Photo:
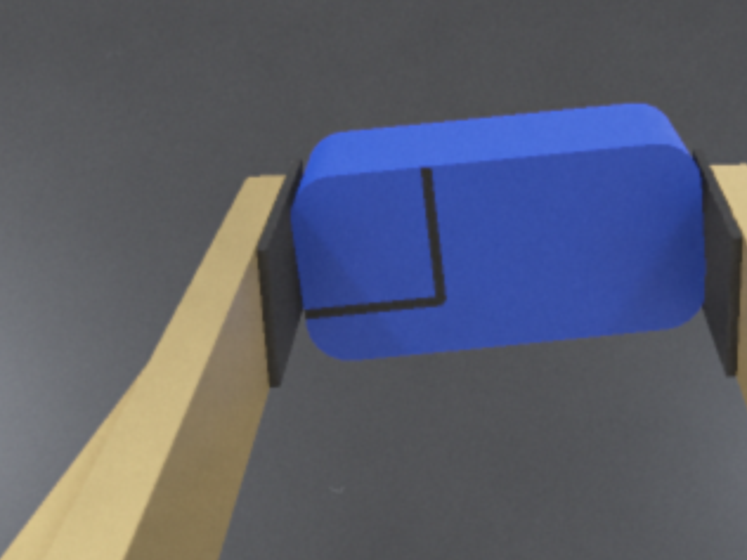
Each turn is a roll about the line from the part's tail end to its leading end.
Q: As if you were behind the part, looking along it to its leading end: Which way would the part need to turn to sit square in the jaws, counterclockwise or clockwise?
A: Clockwise
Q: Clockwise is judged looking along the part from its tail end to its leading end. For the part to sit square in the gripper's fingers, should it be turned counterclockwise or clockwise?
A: Clockwise
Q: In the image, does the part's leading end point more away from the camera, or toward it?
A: Away
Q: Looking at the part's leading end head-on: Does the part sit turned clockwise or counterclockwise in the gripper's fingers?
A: Clockwise
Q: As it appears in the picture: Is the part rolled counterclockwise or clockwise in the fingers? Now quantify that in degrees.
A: Counterclockwise, 4.0 degrees
